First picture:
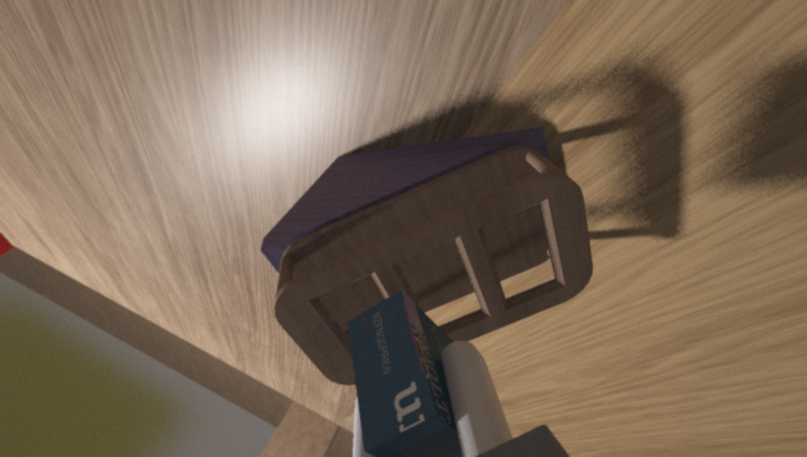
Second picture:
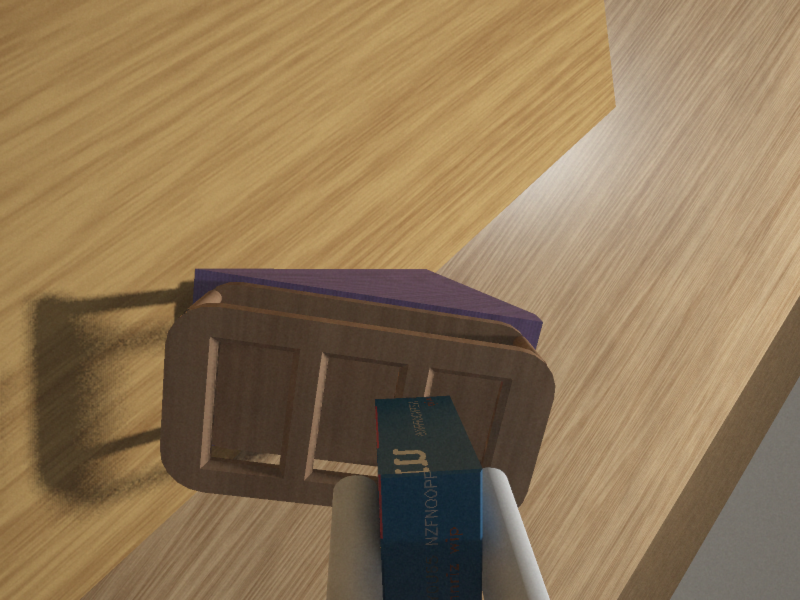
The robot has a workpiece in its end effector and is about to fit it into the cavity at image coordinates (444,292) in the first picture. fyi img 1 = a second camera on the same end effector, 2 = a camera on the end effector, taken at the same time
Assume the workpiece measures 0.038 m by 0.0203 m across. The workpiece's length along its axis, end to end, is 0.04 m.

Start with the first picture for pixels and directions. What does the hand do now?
Swing the workpiece's tail end 6 deg toward the viewer, pivoting on its leading end. Roll it 11 deg clockwise, as seen from its tail end. Shift the workpiece 17.4 mm to the right. Then guide it straight in.
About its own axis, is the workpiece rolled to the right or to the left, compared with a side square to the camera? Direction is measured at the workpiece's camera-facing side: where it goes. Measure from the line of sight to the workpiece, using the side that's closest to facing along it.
left
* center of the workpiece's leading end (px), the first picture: (404, 331)
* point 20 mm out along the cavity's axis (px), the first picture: (460, 333)
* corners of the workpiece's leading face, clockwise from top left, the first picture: (349, 320), (400, 290), (452, 341), (408, 366)
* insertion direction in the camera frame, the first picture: [-0.17, -0.53, 0.83]
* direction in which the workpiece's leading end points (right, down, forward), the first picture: [-0.21, -0.61, 0.77]
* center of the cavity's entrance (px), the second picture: (354, 424)
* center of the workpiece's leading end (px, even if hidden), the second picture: (413, 461)
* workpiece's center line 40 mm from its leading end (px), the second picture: (432, 561)
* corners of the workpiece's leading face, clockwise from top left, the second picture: (376, 400), (447, 396), (448, 520), (381, 524)
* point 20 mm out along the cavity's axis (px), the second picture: (352, 464)
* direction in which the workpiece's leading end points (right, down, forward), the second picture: [-0.07, -0.17, 0.98]
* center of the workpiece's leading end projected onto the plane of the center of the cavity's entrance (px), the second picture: (410, 438)
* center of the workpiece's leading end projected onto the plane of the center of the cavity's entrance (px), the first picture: (399, 306)
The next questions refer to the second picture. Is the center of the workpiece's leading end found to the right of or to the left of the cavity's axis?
right
